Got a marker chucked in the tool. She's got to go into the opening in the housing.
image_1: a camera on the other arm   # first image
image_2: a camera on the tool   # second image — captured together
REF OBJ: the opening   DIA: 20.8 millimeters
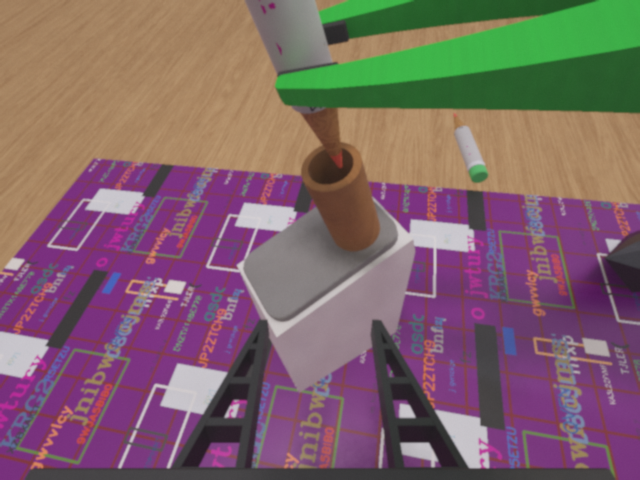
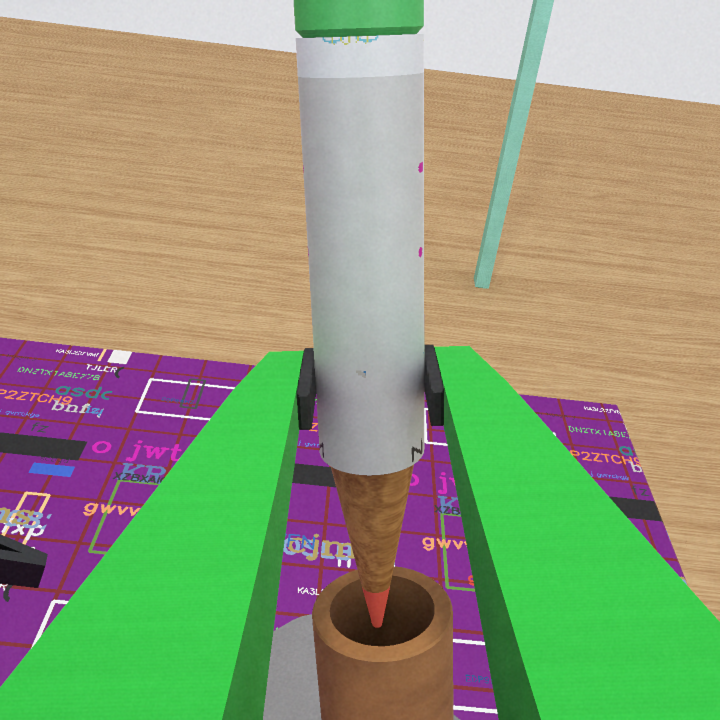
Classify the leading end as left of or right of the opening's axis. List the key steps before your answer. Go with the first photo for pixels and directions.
Leading end at (340, 166), opening at (330, 165)
Gap along the axis ≈ 0.2 mm
Pushed straight in, it lands at (340, 166)
Its miss has a component of 8.9 px right
Scale that way ≈ 2.3 px/mm
Offset = 8.9 / 2.3 = 3.9 mm
Answer: right

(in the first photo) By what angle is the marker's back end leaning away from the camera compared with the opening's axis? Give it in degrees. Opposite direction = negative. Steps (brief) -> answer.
Leading end at (340, 166)
50 mm back along its center line: (303, 65)
If it were straight, that would be at (304, 66)
The difference has a component of 1.8 px away from the camera
At about 1.86 px/mm, that's 1.8 / 1.86 = 1.0 mm
Its back end leans asin(1.0 / 50) = 1° that way, so its leading end points toward the camera
Answer: 1

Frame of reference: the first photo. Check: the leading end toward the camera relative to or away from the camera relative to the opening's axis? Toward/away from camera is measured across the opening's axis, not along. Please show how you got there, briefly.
The first photo: leading end at (340, 166), opening at (330, 165)
The second photo: leading end at (377, 624), opening at (382, 608)
Let g be the gap along the axis, d the offset away from the first photo's camera, and s the offset to the right in the first photo
s ≈ 3.9 mm
In the first photo it looks -2.0 mm out along the axis: 0.68 g + 0.73 d - 0.01 s = -2.0
In the second photo it looks -1.1 mm across the axis (right is positive): 0.93 d + 0.38 s = -1.1
Solving: g = 0.1 mm, d = -2.8 mm
Answer: toward
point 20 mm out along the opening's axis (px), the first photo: (317, 132)
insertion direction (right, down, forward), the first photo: [0.28, 0.47, 0.84]
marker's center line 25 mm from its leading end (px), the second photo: (373, 513)
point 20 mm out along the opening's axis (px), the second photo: (377, 523)
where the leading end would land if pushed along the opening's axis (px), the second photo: (377, 625)
